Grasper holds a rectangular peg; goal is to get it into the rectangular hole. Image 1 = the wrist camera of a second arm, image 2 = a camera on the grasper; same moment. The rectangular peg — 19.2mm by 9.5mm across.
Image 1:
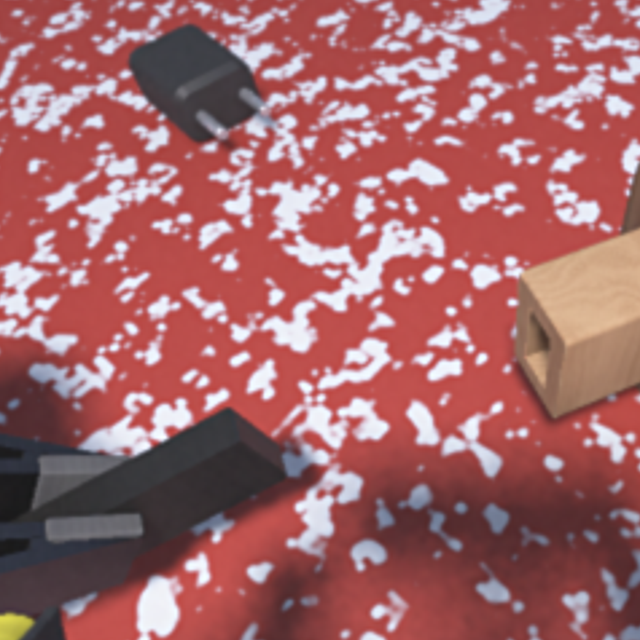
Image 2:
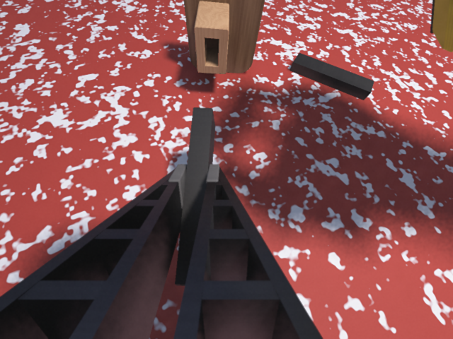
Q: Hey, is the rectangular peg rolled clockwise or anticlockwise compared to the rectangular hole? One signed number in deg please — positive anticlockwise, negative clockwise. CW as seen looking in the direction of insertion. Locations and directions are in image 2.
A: 4
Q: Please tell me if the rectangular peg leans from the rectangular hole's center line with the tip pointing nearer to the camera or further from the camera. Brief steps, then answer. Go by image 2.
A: If it were straight, the rectangular peg would be seen about 47° from end-on
It's seen about 62° from end-on
Its rear end leans 62 - 47 = 15° further from the camera, so its tip points nearer to the camera
Final answer: nearer
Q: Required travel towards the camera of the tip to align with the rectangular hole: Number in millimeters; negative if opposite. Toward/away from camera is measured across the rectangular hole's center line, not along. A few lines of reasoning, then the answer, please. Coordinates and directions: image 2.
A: Image 2: tip at [205, 116], rectangular hole at [211, 53]
Image 1: tip at [261, 442], rectangular hole at [537, 349]
Let g be the gap along the axis, d the offset away from image 2's camera, and s the offset to the right in image 2
s ≈ -0.5 mm
In image 2 it looks 29.1 mm out along the axis: 0.52 g + 0.86 d = 29.1
In image 1 it looks 60.7 mm out along the axis: 0.95 g + 0.28 d - 0.14 s = 60.7
Solving: g = 65.5 mm, d = -5.8 mm
Final answer: -5.8
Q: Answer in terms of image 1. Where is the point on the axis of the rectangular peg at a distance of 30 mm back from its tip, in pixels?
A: [138, 507]
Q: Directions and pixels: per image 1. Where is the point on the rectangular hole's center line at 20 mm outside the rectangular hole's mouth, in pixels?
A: [459, 379]
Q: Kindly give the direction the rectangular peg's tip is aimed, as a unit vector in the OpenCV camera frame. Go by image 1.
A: [0.89, -0.46, -0.05]
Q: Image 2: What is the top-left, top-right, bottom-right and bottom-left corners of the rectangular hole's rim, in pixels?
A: [204, 38], [218, 39], [218, 66], [205, 65]
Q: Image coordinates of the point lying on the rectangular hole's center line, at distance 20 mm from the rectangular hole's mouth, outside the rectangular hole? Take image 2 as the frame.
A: [210, 71]
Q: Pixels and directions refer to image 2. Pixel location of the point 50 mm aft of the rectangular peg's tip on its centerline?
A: [197, 213]
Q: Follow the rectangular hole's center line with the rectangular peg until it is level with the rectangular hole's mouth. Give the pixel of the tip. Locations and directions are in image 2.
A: [211, 45]
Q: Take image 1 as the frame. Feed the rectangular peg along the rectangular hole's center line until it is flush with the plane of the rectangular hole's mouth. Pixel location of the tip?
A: [538, 335]
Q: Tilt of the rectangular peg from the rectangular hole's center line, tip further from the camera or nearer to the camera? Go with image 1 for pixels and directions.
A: nearer
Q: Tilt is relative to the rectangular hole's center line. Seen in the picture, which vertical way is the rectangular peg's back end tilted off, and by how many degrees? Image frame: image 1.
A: Down, 6°
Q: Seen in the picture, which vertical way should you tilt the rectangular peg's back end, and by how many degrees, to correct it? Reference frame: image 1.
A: Up, 6°
